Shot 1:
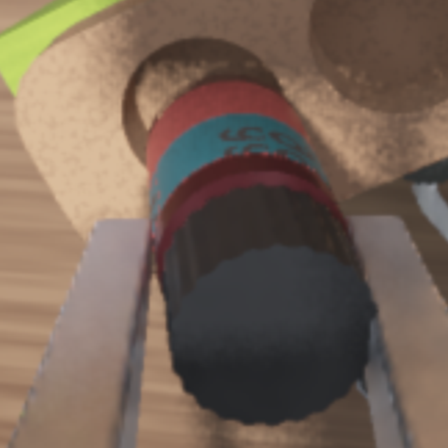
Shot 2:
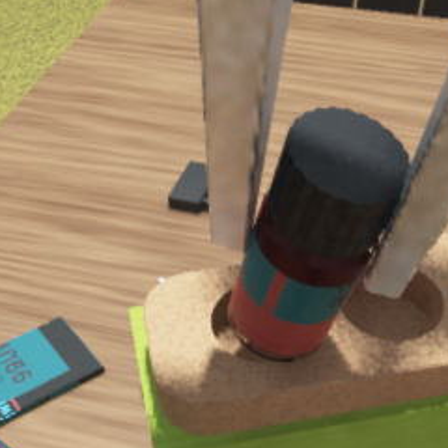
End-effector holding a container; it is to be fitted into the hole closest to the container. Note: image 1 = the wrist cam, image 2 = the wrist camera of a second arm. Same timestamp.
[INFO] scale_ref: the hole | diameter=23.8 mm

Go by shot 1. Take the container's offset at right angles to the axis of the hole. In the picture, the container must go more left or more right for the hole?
More left

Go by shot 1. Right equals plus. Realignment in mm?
-3.5 mm

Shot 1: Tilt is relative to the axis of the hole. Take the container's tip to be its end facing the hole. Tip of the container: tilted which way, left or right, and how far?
13.3° to the left

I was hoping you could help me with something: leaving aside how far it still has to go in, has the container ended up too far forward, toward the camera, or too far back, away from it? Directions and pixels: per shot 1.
back
